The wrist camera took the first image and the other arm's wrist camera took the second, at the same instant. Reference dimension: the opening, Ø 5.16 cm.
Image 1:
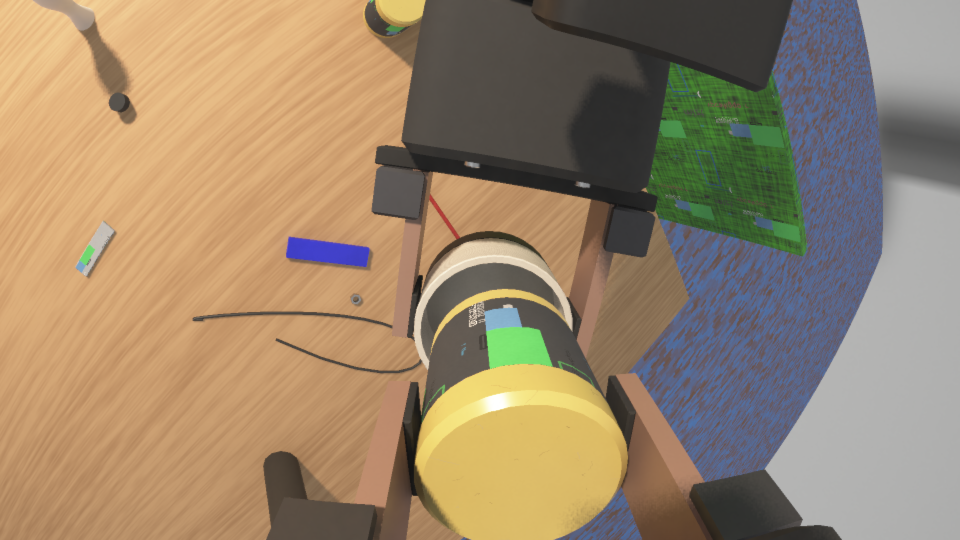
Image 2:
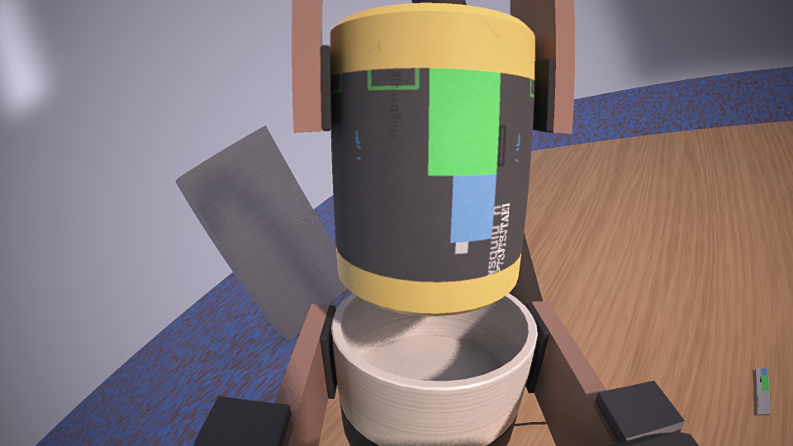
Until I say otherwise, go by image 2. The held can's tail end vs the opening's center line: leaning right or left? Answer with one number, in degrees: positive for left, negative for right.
0

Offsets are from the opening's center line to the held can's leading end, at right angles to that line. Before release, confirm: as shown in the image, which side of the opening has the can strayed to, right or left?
Left

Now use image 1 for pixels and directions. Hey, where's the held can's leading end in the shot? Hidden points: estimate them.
(503, 354)

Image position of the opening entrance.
(493, 333)

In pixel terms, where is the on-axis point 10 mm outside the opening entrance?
(495, 345)

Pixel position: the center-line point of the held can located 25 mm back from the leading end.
(509, 395)

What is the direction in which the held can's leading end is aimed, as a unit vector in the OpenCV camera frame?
[-0.03, -0.29, 0.96]

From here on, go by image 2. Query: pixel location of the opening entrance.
(435, 318)

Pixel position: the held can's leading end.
(427, 272)

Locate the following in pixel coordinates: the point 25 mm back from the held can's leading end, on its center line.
(430, 177)

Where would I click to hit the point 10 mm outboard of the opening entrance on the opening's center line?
(436, 286)

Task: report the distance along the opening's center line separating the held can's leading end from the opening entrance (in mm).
13.6

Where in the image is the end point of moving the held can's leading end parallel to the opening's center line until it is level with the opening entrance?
(426, 316)

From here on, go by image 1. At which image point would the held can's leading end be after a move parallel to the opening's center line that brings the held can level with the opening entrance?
(500, 336)
